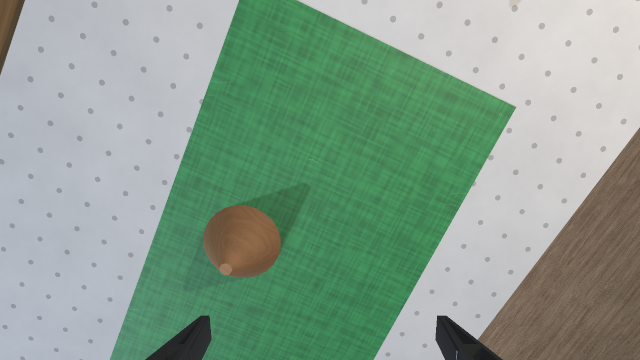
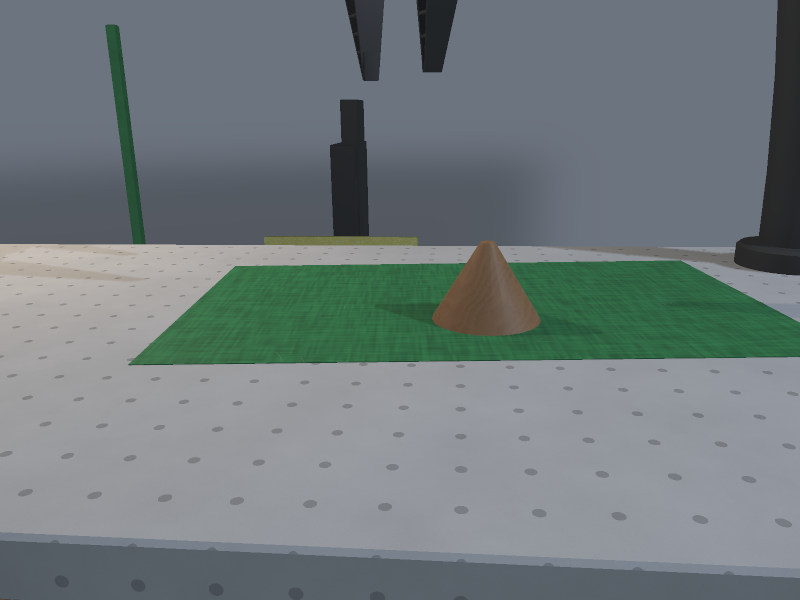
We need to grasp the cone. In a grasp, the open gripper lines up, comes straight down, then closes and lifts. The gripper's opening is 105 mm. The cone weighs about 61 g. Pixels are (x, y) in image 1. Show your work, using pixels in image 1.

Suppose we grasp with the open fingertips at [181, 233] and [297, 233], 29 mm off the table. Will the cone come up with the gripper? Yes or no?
Way in: clear.
The fingers overlap it by 11 mm from their tips.
They meet a corner or a slope.
That's too steep for friction to hold.
Answer: No
